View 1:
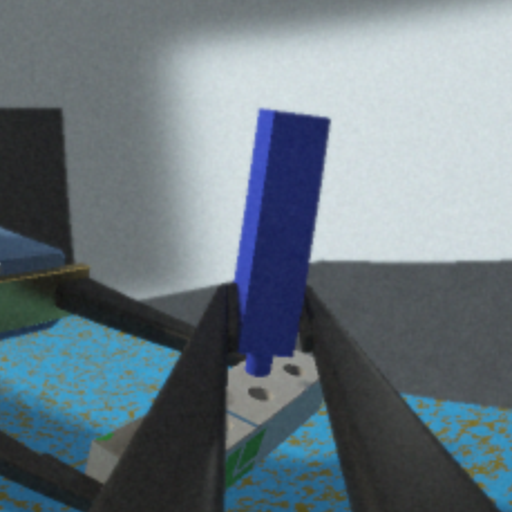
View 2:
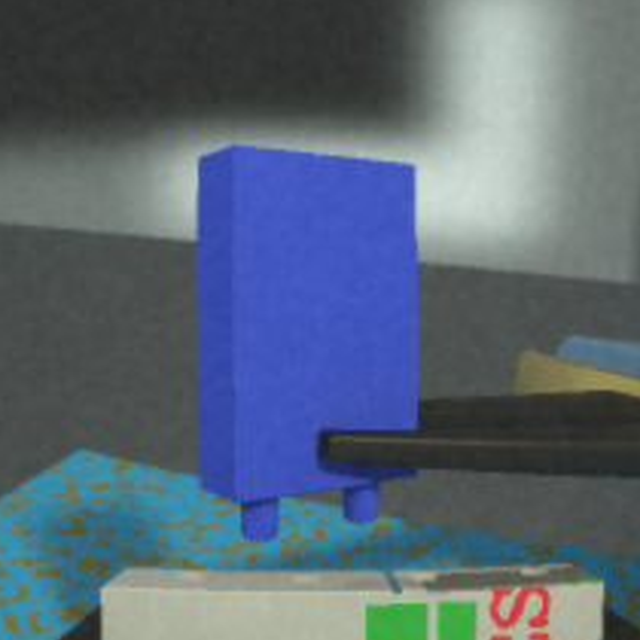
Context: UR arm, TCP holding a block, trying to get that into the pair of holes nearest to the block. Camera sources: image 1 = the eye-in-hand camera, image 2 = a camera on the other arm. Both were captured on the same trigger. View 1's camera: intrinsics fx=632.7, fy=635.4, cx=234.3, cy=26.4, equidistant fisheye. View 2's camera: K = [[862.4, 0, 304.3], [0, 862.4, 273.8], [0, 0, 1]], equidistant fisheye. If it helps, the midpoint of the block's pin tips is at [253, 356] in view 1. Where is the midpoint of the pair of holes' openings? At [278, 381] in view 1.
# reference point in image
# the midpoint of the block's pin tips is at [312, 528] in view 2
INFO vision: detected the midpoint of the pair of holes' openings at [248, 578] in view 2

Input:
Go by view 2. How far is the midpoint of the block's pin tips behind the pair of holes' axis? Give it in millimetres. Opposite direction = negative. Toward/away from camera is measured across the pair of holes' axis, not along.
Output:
-4.9
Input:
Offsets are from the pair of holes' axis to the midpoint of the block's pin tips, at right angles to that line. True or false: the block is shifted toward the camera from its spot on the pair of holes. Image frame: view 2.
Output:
True
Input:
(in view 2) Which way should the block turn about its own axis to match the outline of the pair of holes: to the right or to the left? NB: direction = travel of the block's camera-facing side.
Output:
left
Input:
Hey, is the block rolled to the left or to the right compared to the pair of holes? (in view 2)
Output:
right
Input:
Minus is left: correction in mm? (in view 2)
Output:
-11.1 mm
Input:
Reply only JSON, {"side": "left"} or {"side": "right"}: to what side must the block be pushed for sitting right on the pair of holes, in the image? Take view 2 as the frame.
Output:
{"side": "left"}
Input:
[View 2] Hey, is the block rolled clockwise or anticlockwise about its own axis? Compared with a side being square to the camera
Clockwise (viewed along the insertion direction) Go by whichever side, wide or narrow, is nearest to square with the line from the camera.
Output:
anticlockwise
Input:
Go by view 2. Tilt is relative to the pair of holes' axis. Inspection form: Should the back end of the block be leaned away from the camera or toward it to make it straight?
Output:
The back end should be leaned 8° away from the camera.
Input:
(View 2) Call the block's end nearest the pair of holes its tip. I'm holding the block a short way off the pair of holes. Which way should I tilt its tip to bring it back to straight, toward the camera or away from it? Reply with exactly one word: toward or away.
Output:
toward
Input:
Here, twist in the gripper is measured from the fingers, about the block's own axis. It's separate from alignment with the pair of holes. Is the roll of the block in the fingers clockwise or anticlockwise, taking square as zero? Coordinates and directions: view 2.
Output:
anticlockwise
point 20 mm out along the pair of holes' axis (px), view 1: [299, 317]
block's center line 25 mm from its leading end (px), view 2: [311, 384]
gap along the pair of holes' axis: 9.7 mm
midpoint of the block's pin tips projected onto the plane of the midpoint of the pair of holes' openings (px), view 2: [312, 583]
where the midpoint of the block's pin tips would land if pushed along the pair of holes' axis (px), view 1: [244, 387]
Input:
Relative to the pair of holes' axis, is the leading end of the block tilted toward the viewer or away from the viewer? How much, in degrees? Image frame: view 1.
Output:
3 deg toward
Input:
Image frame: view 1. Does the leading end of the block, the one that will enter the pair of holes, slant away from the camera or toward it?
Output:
toward
